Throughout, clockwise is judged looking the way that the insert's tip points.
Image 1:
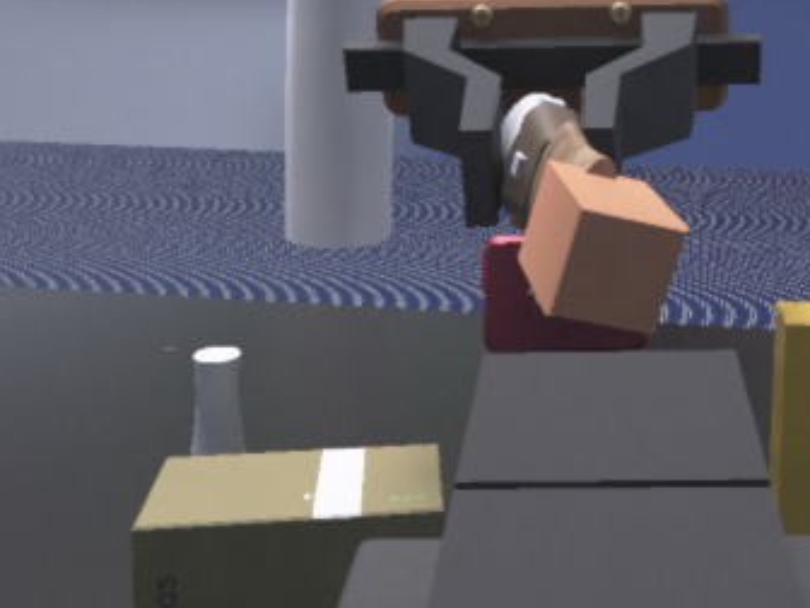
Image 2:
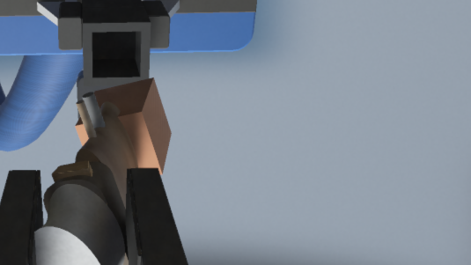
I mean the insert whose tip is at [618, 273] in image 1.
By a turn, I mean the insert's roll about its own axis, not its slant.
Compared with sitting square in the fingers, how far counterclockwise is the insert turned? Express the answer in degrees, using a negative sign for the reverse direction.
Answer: 19
